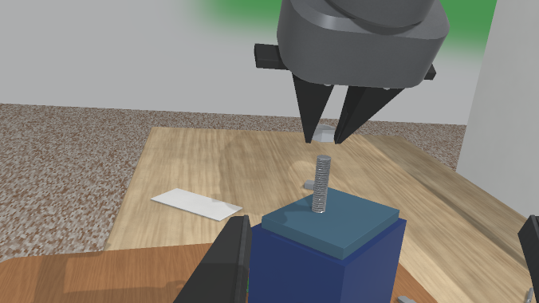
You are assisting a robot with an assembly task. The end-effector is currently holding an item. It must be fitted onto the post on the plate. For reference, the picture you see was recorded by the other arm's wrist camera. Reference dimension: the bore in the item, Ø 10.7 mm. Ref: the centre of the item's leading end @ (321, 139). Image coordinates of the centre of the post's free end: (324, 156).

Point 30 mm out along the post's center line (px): (328, 111)
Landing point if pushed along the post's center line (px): (320, 150)
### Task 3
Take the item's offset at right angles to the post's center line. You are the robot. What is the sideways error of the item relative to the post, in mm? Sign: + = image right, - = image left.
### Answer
-2.7 mm
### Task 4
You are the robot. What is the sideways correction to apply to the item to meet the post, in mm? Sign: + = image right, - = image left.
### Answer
+2.7 mm
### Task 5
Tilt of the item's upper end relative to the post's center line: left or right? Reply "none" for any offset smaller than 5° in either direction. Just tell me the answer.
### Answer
none
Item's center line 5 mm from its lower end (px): (322, 131)
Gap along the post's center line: 8.4 mm
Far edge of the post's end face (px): (324, 154)
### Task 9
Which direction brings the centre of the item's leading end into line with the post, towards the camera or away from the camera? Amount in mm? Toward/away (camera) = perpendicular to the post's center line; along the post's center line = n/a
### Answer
Can't tell exactly from this view: somewhere between 16.0 mm towards and 6.0 mm towards. A closer look or another angle would help.
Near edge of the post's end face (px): (323, 158)
